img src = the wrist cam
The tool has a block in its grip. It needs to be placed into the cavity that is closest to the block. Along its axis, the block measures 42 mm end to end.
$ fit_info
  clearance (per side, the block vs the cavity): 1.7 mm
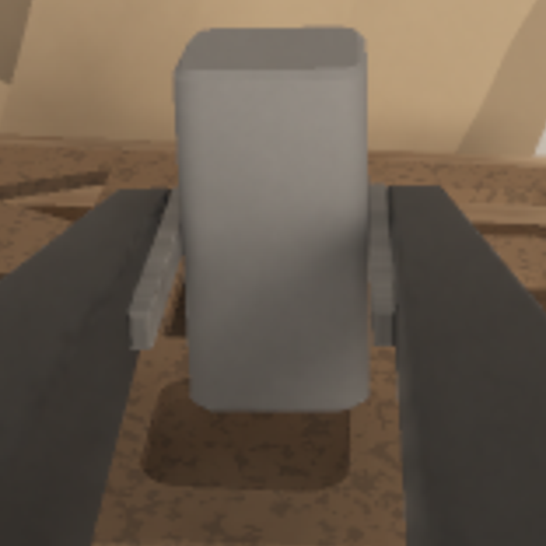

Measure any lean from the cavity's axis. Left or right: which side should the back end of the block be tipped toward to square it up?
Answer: Right
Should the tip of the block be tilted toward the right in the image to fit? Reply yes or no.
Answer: no
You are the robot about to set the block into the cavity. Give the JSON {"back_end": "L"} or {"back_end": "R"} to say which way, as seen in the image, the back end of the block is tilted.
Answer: {"back_end": "L"}
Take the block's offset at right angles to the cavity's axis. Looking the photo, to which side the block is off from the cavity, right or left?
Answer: Right
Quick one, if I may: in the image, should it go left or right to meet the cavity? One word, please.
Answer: left
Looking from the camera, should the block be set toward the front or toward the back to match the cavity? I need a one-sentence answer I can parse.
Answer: It should be set toward the front.
